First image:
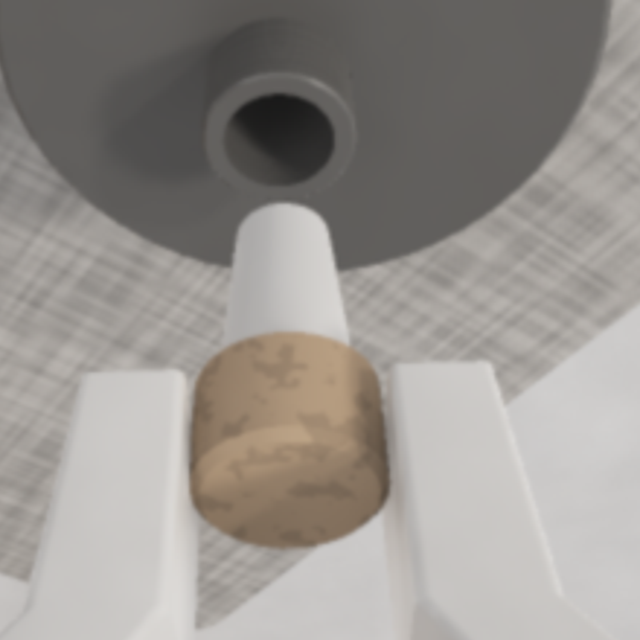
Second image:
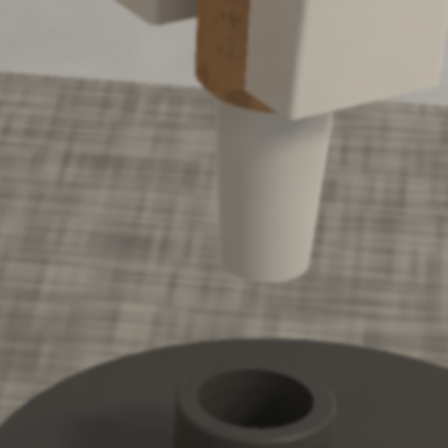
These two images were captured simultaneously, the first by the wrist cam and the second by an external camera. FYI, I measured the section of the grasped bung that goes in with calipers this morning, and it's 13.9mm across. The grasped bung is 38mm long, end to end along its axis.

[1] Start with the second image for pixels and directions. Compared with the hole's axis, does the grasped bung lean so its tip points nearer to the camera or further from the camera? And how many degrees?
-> 0°

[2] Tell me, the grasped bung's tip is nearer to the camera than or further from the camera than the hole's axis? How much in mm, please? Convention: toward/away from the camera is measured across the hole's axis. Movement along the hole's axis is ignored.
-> 0 mm
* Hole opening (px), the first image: (279, 141)
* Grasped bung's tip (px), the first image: (282, 239)
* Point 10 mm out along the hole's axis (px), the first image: (280, 188)
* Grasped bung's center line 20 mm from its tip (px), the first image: (286, 361)
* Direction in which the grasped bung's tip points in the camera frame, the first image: [-0.02, -0.72, 0.69]
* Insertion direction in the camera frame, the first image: [-0.02, -0.72, 0.69]
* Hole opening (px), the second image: (255, 398)
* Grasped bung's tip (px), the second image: (264, 261)
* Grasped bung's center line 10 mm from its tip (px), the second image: (268, 188)
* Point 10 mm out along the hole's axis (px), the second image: (260, 329)
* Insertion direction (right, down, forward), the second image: [-0.03, 0.85, 0.53]
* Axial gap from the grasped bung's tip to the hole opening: 20 mm
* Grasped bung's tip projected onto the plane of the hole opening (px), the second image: (255, 399)
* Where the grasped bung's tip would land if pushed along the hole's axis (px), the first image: (280, 142)
